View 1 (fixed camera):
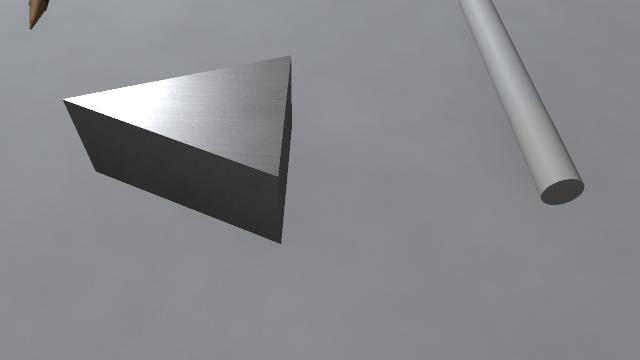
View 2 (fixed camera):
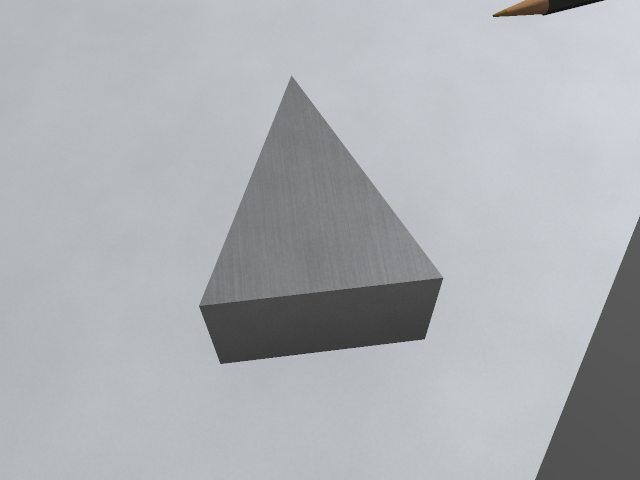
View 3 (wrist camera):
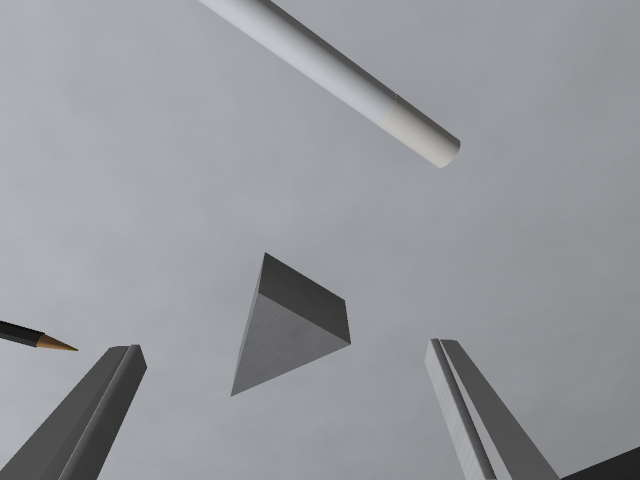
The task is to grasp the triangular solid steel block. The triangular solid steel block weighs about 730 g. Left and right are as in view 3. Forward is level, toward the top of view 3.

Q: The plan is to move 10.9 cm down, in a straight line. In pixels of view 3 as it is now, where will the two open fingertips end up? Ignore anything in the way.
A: (224, 186) and (366, 185)

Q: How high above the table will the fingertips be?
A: 1.3 cm

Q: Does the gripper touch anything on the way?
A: No.

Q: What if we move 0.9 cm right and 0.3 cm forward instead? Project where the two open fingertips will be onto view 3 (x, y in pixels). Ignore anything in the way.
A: (179, 345) and (464, 340)

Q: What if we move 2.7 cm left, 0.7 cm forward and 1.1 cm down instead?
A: (46, 308) and (317, 303)
